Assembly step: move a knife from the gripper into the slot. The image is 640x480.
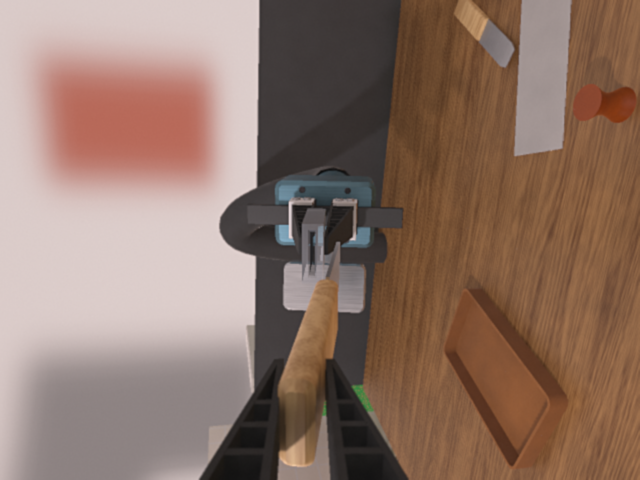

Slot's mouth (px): (312, 254)
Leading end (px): (339, 260)
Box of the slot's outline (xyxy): [309, 231, 315, 276]
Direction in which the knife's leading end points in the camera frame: [0.12, -0.24, 0.96]
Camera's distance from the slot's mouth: 22.4 cm
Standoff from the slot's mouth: 7.2 mm
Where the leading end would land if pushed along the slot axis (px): (338, 256)
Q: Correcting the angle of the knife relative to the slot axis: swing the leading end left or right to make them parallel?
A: Left
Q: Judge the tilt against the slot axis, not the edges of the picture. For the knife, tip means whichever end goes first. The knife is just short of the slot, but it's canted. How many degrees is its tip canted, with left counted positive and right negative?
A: -4°
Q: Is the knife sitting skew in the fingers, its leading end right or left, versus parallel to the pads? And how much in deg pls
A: Right, 8 degrees
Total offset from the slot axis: 13.5 mm
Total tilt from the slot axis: 4 degrees
